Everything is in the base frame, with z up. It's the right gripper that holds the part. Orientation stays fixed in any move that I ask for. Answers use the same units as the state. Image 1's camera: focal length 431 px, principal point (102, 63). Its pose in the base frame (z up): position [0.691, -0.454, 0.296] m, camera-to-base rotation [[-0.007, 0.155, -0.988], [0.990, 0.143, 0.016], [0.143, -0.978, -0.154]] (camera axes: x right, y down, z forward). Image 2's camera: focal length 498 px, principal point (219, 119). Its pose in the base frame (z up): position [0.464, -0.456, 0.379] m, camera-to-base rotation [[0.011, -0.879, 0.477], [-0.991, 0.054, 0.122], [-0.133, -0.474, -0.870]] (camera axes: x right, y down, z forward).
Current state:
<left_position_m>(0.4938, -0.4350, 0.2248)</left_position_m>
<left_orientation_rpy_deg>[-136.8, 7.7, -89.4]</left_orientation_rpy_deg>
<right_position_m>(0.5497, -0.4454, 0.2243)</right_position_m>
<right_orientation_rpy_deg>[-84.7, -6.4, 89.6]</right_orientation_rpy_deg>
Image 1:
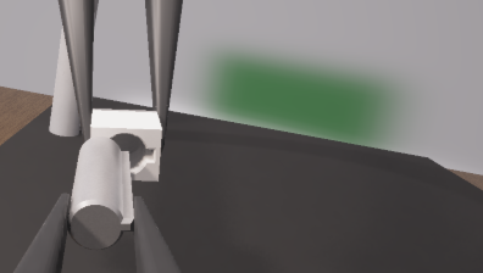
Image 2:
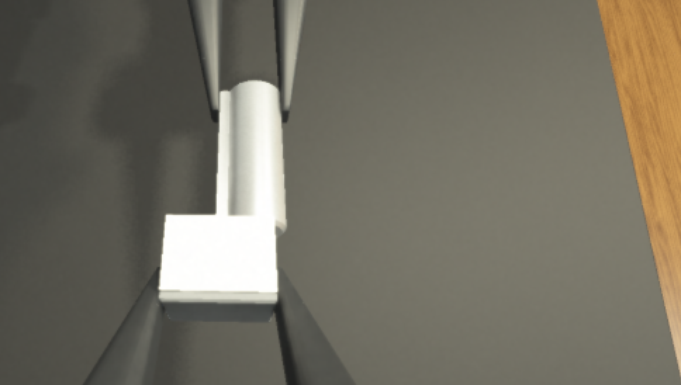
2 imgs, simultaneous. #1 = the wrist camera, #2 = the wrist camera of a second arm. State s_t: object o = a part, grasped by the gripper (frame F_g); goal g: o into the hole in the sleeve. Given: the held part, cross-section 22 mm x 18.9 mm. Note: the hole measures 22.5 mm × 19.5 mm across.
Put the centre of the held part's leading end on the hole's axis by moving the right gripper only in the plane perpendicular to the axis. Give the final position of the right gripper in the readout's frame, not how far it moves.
(0.5499, -0.4346, 0.2261)
